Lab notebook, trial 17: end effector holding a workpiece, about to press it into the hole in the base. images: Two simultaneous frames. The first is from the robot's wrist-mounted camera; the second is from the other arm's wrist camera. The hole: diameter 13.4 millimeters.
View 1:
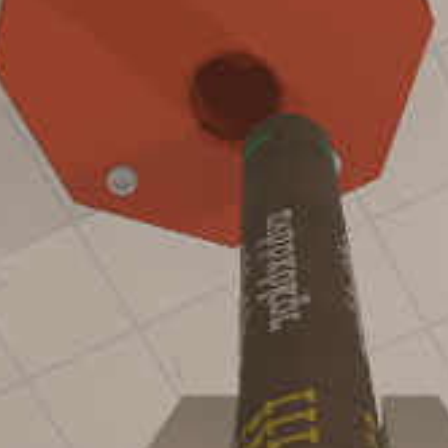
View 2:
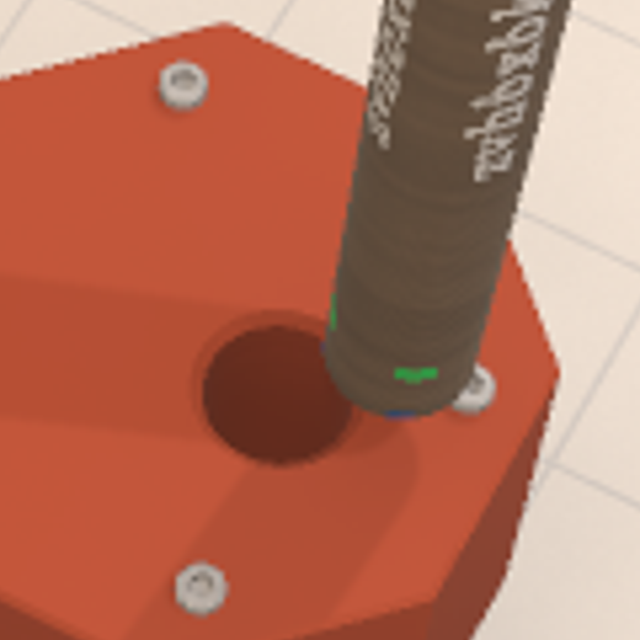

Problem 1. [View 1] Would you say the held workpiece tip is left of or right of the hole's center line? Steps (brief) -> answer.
Tip at (287, 155), hole at (233, 100)
Gap along the axis ≈ 6.7 mm
Pushed straight in, it lands at (287, 139)
Its miss has a component of 58.4 px right
Scale that way ≈ 6.83 px/mm
Offset = 58.4 / 6.83 = 8.6 mm
Final answer: right
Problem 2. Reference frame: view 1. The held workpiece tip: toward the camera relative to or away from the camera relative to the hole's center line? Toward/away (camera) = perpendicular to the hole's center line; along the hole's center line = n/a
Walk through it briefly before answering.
View 1: tip at (287, 155), hole at (233, 100)
View 2: tip at (398, 356), hole at (278, 388)
Let g be the gap along the axis, d the offset away from view 1's camera, and s the offset to the right in view 1
s ≈ 8.5 mm
In view 1 it looks 6.3 mm out along the axis: 0.32 g + 0.95 d - 0.06 s = 6.3
In view 2 it looks 3.6 mm out along the axis: 0.47 g - 0.73 d + 0.49 s = 3.6
Solving: g = 6.5 mm, d = 5.0 mm
Final answer: away
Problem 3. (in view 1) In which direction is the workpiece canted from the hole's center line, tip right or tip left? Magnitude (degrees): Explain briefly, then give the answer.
Tip at (287, 155)
50 mm back along its center line: (299, 312)
If it were straight, that would be at (279, 315)
The difference has a component of 19.0 px right
At about 9.2 px/mm, that's 19.0 / 9.2 = 2.1 mm
Its rear end leans asin(2.1 / 50) = 2° that way, so its tip points left
Final answer: left, 2 deg
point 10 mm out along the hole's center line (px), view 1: (229, 123)
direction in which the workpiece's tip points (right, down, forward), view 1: [-0.04, -0.32, 0.95]
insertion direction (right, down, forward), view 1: [0.00, -0.32, 0.95]
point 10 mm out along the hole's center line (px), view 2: (284, 331)
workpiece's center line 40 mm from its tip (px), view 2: (459, 77)
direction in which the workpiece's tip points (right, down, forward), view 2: [-0.04, 0.35, 0.93]
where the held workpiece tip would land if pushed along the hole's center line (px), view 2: (392, 393)
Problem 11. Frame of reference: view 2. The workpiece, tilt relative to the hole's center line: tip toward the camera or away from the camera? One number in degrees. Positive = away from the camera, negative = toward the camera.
-2
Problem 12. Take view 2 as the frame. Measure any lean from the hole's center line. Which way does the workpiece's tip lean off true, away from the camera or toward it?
Toward
